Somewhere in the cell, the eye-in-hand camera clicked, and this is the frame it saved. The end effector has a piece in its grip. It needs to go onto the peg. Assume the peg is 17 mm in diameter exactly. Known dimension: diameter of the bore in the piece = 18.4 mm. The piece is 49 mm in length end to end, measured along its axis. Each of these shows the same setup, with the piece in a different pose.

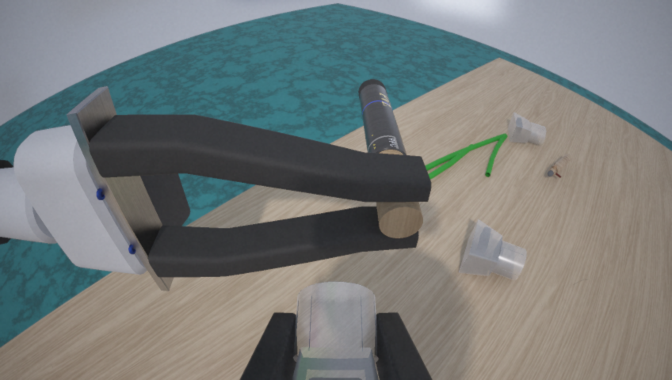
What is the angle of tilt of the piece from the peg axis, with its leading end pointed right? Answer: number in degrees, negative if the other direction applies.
1

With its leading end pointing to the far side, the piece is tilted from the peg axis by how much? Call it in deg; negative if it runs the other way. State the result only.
-6

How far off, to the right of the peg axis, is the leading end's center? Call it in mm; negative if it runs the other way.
-26.6

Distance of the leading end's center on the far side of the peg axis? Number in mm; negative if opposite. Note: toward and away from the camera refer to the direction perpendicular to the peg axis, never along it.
13.4

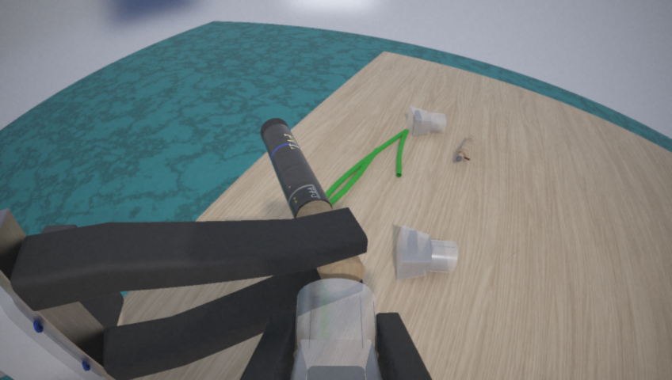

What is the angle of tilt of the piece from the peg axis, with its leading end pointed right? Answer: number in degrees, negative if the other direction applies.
21

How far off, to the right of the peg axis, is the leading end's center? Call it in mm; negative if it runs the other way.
-6.5

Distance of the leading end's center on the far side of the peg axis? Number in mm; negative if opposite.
0.2

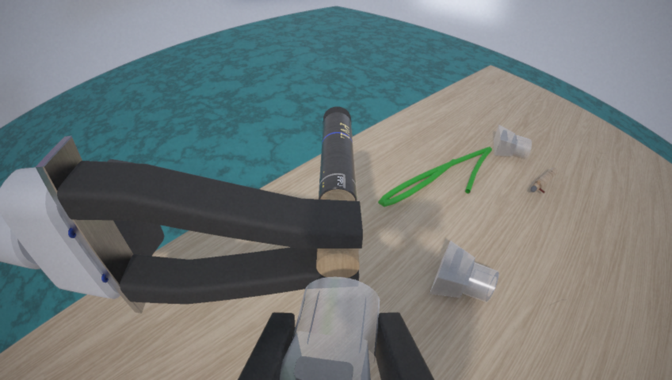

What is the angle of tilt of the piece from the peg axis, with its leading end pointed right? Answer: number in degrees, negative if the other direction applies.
8

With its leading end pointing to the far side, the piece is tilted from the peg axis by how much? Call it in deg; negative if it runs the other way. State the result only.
3

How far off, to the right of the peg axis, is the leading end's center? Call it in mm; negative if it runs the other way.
1.3

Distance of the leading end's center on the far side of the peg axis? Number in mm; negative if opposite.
2.0

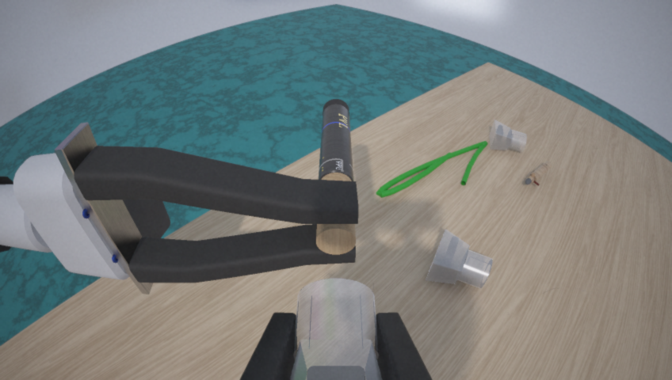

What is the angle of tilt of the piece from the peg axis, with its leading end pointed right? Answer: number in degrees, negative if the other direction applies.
0

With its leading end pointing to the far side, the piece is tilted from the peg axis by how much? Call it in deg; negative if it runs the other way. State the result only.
0

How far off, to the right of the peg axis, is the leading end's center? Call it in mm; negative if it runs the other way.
0.0

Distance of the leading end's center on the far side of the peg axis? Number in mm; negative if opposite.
0.0

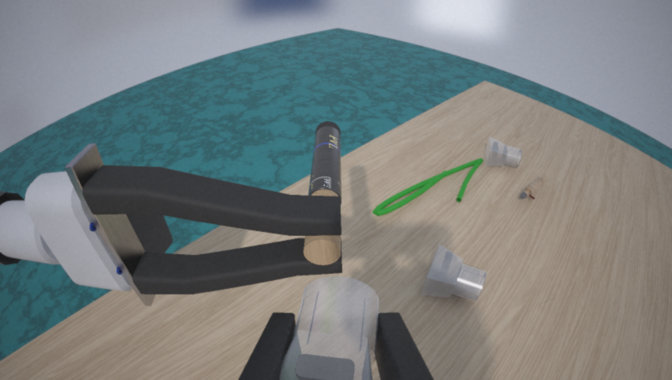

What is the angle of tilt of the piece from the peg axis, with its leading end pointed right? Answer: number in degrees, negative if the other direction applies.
7

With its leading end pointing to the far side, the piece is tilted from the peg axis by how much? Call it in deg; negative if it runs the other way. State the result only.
0

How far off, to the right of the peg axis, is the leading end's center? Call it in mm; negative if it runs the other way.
8.0

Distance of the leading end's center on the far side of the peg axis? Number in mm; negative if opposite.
-7.9
